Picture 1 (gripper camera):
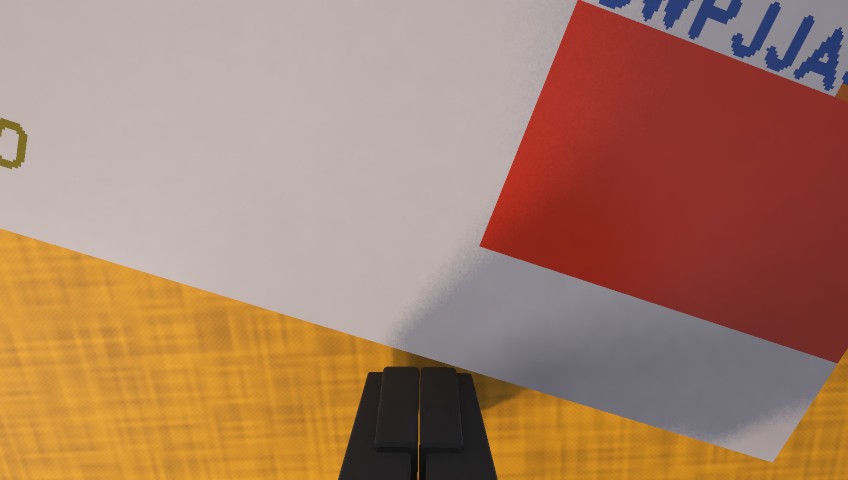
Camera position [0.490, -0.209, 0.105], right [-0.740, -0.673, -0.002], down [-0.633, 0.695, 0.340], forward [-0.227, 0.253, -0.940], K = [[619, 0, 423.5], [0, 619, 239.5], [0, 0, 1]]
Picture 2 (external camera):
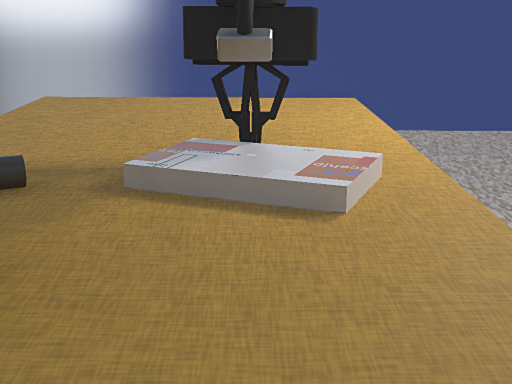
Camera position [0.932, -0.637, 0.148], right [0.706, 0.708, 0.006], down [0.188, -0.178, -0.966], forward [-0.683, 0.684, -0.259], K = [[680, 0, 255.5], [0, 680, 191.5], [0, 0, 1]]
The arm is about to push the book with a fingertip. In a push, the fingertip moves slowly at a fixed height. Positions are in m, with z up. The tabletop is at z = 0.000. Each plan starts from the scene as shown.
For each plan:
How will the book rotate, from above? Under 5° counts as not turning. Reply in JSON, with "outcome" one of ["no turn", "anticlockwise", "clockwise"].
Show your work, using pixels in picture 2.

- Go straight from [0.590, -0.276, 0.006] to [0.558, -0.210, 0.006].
Center of mass: [258, 170]
Path: [273, 204] to [299, 182]
Looking along the push, its line passes 0.041 m right of the center of mass.
Pushing on the right turns it counterclockwise.
Answer: {"outcome": "anticlockwise"}

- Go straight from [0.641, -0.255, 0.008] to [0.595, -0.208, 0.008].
Center of mass: [258, 170]
Path: [343, 210] to [334, 187]
Looking along the push, its line passes 0.063 m right of the center of mass.
Pushing on the right turns it counterclockwise.
Answer: {"outcome": "anticlockwise"}
